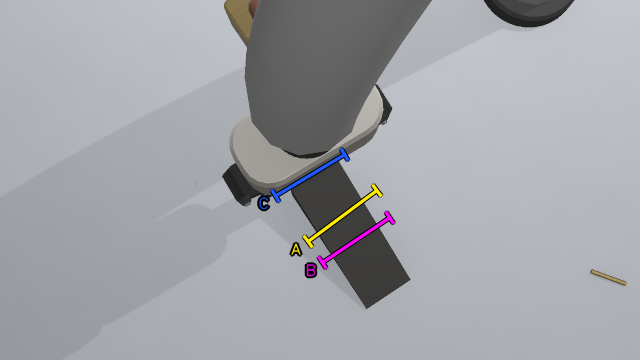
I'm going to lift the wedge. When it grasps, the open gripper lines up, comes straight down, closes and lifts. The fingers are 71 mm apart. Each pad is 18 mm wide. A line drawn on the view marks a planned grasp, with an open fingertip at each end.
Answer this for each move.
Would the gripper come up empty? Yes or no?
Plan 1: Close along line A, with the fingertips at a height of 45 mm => Yes
